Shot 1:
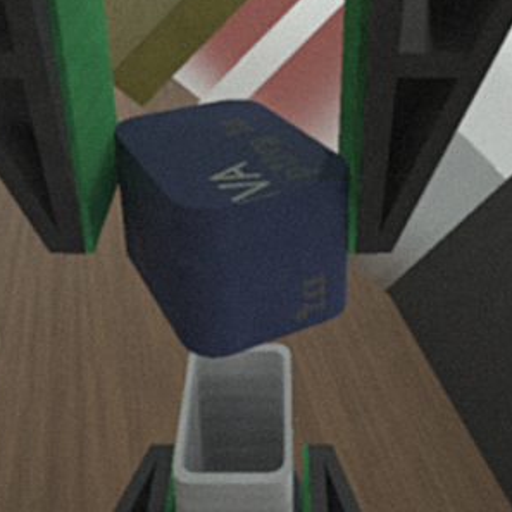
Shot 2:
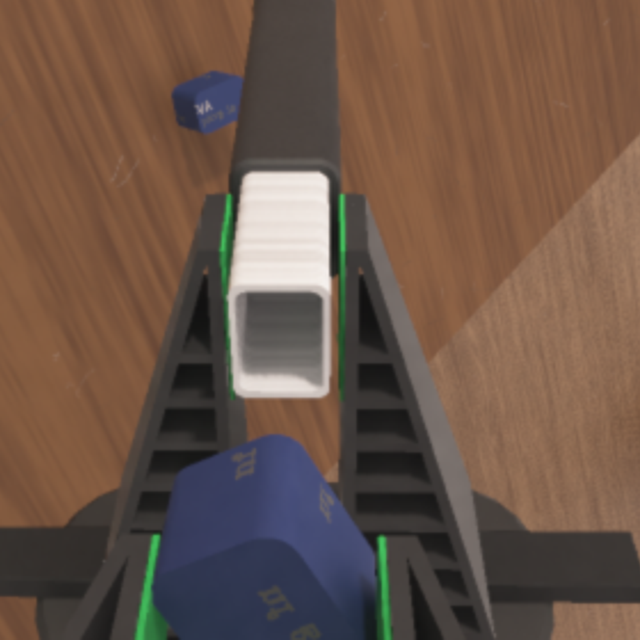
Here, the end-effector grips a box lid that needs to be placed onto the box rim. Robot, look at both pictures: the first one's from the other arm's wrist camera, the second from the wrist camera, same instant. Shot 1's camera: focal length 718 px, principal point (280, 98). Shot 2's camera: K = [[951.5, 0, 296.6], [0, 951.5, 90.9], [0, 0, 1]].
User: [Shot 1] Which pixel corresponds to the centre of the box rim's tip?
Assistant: (236, 406)

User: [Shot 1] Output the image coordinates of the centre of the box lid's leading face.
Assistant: (229, 274)

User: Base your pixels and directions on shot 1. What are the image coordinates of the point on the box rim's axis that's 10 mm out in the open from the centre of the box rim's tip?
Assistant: (234, 340)

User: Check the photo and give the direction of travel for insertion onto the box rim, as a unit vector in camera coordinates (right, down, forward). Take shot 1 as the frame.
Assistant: [0.00, 0.90, 0.44]

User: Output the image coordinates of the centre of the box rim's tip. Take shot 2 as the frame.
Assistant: (280, 343)

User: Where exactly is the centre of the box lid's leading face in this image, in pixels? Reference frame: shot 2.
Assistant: (275, 521)

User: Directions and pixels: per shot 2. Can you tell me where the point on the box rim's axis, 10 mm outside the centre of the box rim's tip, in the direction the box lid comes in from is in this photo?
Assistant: (277, 404)

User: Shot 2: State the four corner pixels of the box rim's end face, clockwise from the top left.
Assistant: (226, 284), (330, 284), (329, 398), (234, 397)

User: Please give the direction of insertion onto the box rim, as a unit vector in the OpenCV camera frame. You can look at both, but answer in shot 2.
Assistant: [0.02, -0.48, 0.88]

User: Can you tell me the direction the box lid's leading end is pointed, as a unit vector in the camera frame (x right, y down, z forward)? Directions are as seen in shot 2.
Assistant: [0.04, -0.37, 0.93]

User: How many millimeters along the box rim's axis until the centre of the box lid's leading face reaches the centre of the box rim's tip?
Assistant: 22 mm

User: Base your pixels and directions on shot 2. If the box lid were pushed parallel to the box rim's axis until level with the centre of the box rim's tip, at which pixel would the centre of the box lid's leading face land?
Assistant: (282, 367)

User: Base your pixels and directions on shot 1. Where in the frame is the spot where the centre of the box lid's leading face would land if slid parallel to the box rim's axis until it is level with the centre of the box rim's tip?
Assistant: (236, 437)

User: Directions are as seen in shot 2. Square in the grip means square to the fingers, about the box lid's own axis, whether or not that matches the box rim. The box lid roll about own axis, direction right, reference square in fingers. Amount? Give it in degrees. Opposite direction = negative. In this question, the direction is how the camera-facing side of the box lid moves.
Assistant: -28

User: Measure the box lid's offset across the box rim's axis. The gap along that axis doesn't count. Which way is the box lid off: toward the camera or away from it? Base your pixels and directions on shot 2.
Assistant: Away from the camera, 4 mm.

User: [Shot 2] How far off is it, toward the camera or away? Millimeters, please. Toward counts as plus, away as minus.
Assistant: -4 mm

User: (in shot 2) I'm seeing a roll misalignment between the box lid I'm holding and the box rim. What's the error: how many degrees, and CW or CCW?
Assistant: 28° CCW

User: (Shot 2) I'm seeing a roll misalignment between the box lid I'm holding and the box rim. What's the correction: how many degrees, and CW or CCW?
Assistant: 28° CW

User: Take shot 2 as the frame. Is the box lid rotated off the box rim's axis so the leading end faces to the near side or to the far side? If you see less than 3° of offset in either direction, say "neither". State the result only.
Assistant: Far side

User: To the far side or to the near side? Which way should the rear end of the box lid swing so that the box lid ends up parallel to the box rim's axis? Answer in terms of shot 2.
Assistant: Far side

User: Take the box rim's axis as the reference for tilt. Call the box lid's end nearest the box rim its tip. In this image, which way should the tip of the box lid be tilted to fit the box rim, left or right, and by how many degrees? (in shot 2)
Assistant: Left, 2 degrees

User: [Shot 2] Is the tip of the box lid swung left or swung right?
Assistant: It's swung right.
